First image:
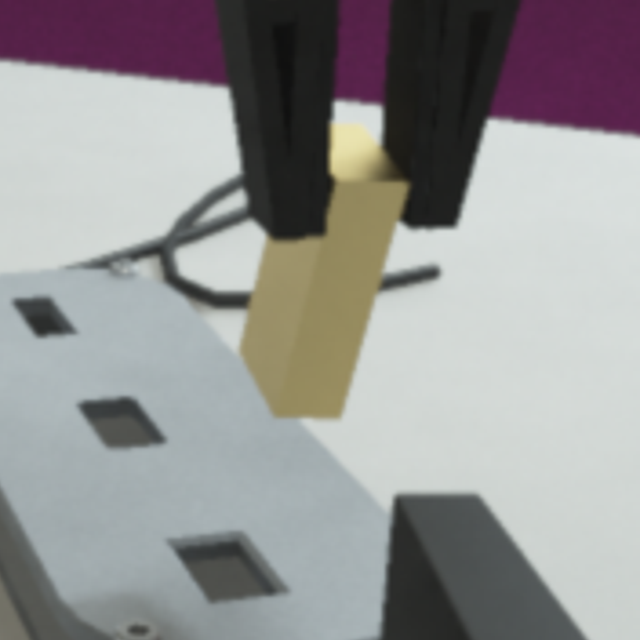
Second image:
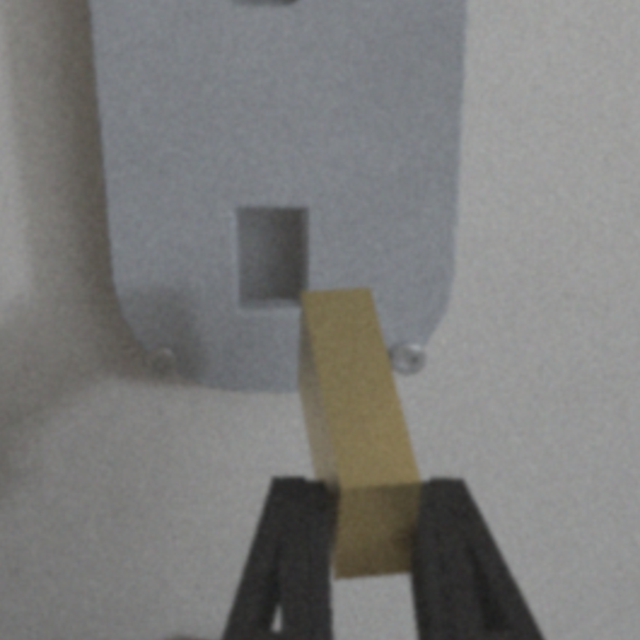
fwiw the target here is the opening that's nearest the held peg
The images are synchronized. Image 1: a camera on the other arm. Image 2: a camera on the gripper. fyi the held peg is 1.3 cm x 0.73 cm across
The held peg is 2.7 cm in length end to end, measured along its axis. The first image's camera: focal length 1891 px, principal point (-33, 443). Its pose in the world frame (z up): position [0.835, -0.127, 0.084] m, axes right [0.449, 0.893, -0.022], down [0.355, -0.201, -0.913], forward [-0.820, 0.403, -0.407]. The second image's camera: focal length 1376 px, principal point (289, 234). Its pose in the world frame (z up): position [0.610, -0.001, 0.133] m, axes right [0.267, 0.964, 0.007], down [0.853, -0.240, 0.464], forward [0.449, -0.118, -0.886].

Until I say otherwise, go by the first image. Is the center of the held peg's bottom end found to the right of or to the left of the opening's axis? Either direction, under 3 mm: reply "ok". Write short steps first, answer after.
Tip at (288, 384), opening at (225, 565)
Gap along the axis ≈ 19.5 mm
Pushed straight in, it lands at (279, 550)
Its miss has a component of 53.7 px to the right
Scale that way ≈ 9.38 px/mm
Offset = 53.7 / 9.38 = 5.7 mm
=> right
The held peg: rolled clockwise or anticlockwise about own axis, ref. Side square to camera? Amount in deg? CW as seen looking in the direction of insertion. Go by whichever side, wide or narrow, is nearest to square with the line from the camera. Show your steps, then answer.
Across its tip, its midline runs from (255, 383) to (320, 385)
Square to the camera, that would run from (254, 376) to (322, 393)
So it's rolled about 25° anticlockwise
=> anticlockwise, 25 degrees
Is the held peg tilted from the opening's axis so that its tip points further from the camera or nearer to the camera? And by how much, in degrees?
further, 8 degrees
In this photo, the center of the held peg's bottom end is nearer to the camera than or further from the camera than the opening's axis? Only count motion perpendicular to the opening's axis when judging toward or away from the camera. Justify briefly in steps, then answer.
The first image: tip at (288, 384), opening at (225, 565)
The second image: tip at (332, 335), opening at (270, 263)
Let g be the gap along the axis, d the offset away from the first image's camera, and s the offset to the right in the first image
s ≈ 5.7 mm
In the first image it looks 19.1 mm out along the axis: 0.89 g + 0.46 d - 0.01 s = 19.1
In the second image it looks 7.6 mm out along the axis: 0.48 g - 0.83 d + 0.29 s = 7.6
Solving: g = 19.4 mm, d = 4.1 mm
=> further
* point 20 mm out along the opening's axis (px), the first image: (232, 393)
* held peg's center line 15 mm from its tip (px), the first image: (321, 258)
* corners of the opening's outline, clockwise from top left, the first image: (171, 541), (238, 533), (282, 590), (211, 599)
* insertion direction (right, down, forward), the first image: [0.02, 0.91, 0.41]
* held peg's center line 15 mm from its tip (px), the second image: (355, 438)
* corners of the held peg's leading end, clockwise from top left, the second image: (300, 291), (370, 286), (362, 377), (297, 381)
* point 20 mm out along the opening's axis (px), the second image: (268, 353)
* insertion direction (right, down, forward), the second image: [-0.01, -0.46, 0.89]
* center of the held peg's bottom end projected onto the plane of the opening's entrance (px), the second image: (327, 248)
